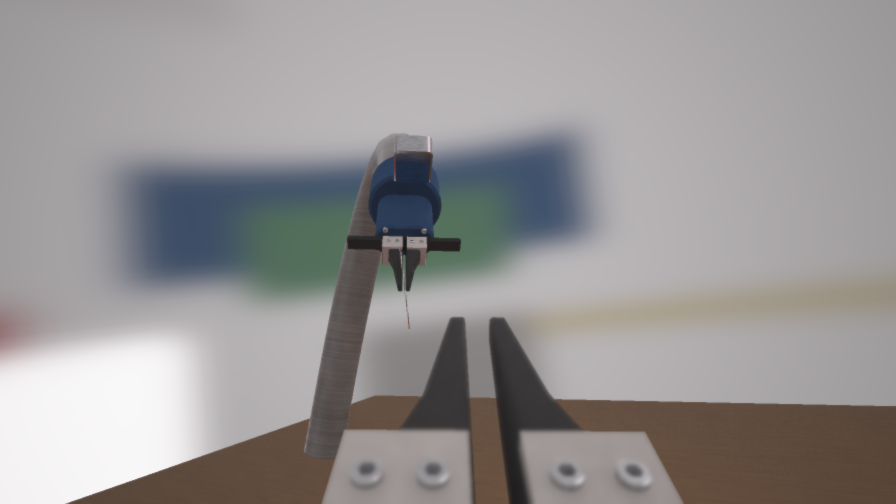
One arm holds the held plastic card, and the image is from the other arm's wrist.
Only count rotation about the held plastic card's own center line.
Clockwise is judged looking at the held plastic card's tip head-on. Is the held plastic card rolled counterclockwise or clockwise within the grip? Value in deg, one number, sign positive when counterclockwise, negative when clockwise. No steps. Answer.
8

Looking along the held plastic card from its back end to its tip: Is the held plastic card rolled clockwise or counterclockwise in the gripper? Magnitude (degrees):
Clockwise, 8 degrees
